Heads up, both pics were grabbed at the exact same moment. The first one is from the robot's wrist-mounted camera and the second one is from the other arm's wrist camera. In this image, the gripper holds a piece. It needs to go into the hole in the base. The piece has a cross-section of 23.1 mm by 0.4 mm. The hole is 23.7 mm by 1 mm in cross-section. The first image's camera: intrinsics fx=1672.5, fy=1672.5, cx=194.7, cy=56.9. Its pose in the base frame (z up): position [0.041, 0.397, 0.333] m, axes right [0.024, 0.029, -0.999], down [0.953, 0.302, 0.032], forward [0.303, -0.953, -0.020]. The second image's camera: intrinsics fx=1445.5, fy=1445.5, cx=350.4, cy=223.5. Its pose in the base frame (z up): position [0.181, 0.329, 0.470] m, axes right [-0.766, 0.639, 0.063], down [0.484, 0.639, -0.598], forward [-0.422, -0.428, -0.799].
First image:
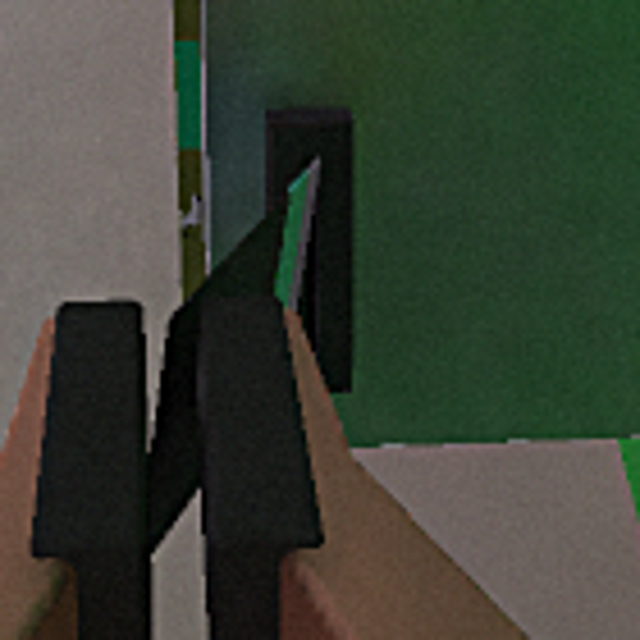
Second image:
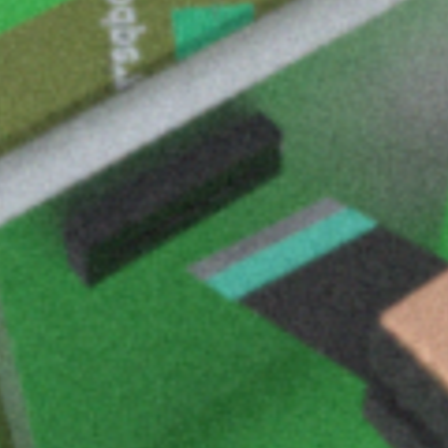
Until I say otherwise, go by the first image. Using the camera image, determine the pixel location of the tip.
(301, 265)
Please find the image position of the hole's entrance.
(311, 263)
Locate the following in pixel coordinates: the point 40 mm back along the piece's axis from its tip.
(157, 445)
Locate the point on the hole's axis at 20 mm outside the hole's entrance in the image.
(331, 351)
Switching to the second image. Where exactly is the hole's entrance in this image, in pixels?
(189, 210)
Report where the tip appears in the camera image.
(259, 232)
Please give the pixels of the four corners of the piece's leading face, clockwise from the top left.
(189, 265), (324, 198), (324, 201), (190, 268)
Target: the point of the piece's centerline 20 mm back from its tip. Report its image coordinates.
(363, 291)
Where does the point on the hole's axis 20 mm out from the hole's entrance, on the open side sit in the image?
(283, 312)
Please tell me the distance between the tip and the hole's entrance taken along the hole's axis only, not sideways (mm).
9.5 mm
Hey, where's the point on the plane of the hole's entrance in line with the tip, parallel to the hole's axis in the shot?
(214, 186)
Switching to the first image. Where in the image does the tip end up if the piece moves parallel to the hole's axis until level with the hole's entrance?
(293, 228)
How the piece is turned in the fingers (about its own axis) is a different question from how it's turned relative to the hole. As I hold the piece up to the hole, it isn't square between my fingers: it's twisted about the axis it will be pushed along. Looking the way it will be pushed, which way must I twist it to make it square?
Counterclockwise
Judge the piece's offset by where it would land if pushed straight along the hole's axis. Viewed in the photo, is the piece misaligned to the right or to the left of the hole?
Left
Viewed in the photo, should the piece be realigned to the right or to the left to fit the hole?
Right
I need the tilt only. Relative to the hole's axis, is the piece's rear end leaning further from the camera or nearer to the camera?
Nearer
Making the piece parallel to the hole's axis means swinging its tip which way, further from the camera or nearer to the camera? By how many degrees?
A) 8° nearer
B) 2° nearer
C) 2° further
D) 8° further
A
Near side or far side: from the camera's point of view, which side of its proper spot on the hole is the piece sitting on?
Near side
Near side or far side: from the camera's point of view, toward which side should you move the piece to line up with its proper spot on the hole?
Far side
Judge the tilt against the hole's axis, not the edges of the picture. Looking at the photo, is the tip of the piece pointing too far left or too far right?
It's pointing too far right.
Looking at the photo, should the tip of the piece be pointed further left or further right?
It should be pointed further left.
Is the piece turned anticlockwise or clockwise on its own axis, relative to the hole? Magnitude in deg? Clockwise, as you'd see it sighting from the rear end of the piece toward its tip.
Clockwise, 9°
